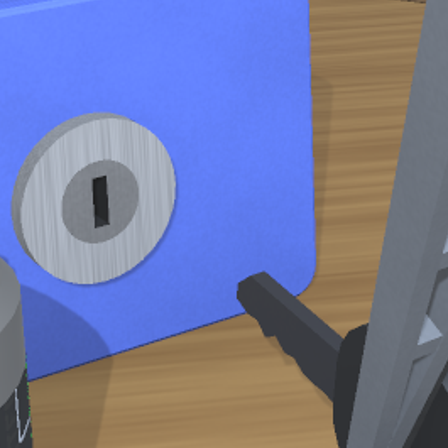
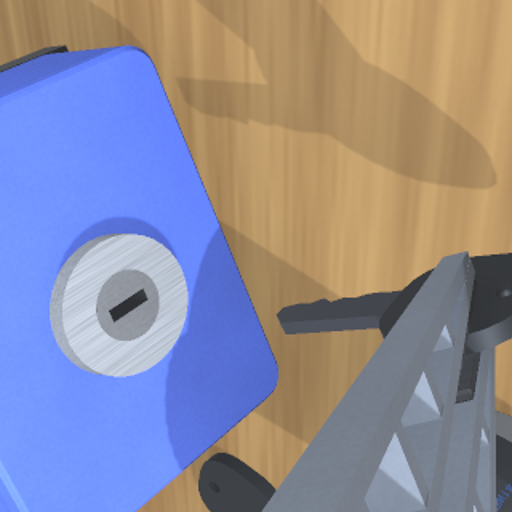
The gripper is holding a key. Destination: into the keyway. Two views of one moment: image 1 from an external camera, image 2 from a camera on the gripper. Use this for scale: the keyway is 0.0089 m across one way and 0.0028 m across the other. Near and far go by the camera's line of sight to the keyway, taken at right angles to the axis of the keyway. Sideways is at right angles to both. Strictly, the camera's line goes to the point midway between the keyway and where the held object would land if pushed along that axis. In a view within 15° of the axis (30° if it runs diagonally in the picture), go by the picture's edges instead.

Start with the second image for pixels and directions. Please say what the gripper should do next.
Swing the key's tail end 7.4 degrees down in the image and 7.3 degrees closer to the camera, pivoting on its tip. Move the key 0.8 mm farther from the camera. Then guide it straight in.
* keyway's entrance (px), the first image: [100, 201]
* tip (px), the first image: [244, 288]
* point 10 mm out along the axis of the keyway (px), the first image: [128, 219]
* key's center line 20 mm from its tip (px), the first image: [325, 359]
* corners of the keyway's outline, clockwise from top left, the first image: [91, 178], [106, 175], [109, 224], [94, 228]
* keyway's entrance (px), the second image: [128, 305]
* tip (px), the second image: [282, 316]
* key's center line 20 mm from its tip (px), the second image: [375, 309]
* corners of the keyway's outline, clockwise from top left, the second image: [108, 310], [142, 288], [148, 299], [114, 322]
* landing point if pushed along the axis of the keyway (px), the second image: [125, 303]
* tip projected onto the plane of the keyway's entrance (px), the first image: [103, 198]
